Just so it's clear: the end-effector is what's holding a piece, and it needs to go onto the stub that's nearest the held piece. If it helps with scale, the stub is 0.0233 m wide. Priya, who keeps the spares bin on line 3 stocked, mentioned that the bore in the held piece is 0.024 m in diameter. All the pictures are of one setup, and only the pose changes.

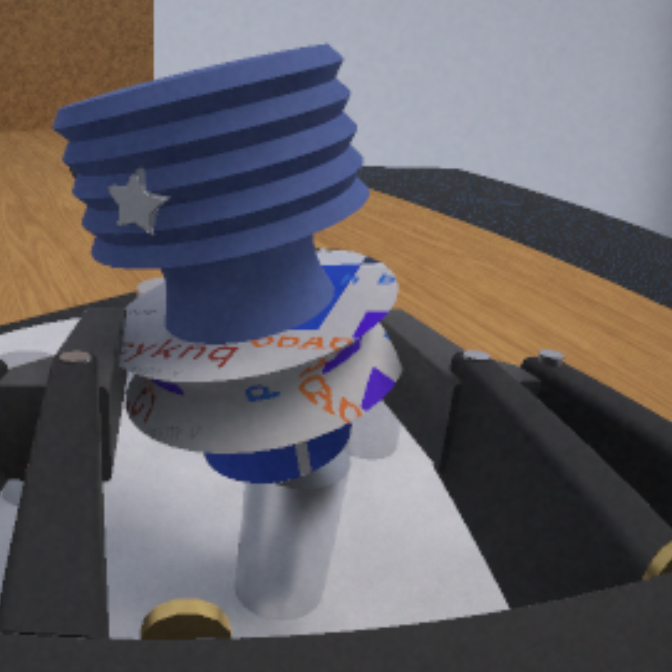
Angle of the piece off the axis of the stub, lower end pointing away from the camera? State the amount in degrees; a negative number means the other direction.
4
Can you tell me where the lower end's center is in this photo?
[276, 435]

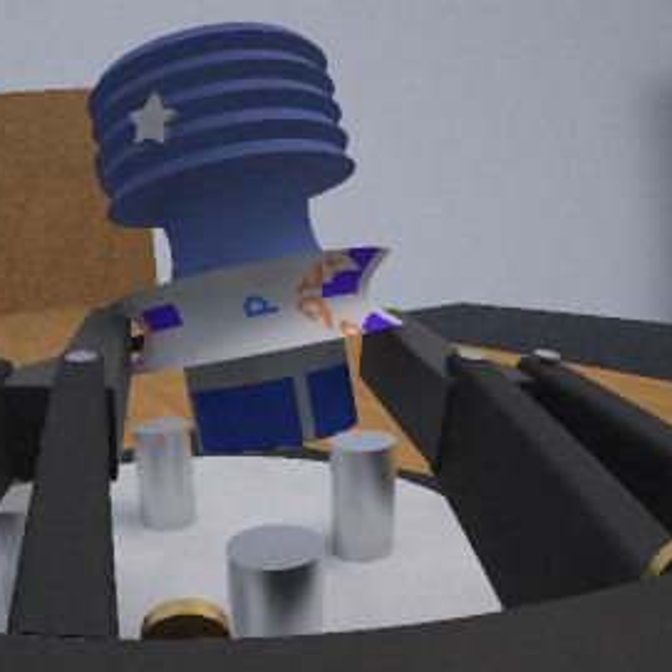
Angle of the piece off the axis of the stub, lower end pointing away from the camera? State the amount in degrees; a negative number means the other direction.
-9
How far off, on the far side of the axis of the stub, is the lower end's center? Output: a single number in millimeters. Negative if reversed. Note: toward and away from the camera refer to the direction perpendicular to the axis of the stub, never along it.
-10
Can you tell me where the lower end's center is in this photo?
[278, 435]
